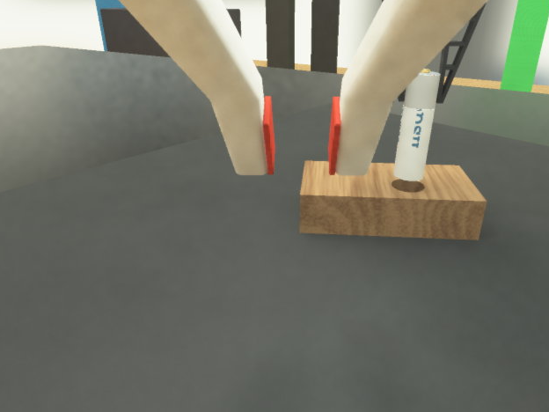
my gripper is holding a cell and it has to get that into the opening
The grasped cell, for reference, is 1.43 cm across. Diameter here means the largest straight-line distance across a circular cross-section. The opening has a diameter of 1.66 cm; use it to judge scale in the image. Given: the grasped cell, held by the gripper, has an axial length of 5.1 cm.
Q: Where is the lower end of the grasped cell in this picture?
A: (408, 176)

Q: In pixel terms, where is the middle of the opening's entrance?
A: (407, 185)

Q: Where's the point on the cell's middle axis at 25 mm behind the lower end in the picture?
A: (415, 126)

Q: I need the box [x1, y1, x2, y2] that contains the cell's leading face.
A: [393, 171, 422, 181]

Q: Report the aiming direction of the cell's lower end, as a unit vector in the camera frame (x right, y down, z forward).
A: [-0.05, 0.93, 0.37]

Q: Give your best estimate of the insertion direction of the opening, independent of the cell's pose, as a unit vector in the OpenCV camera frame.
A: [-0.01, 0.91, 0.41]

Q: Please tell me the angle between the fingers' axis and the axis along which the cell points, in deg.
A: 2.0°

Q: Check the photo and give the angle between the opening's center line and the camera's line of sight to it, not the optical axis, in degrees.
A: 66.1°

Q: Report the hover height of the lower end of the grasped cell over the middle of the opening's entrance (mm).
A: 6.7 mm

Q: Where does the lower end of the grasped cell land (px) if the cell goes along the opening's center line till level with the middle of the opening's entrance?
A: (406, 188)

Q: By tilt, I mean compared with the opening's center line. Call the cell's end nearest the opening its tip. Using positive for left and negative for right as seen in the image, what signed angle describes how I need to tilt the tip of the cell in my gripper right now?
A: -1.5°

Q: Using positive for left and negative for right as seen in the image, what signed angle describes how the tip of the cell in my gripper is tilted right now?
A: 1.5°

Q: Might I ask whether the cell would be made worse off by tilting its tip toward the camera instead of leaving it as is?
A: Yes

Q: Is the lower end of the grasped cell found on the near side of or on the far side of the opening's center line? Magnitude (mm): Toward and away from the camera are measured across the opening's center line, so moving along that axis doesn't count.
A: Near side, 4.2 mm

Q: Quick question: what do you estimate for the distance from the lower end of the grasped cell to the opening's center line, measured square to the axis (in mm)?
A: 4.3 mm
